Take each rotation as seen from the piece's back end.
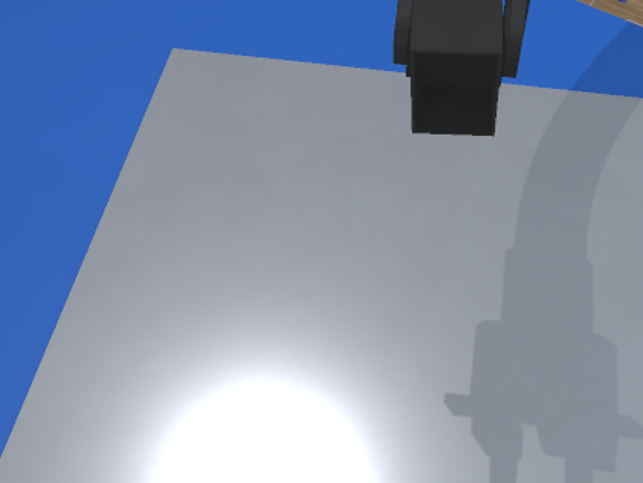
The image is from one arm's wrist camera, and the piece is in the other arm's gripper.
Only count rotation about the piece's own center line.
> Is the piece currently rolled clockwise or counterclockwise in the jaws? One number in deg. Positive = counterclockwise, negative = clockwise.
-3
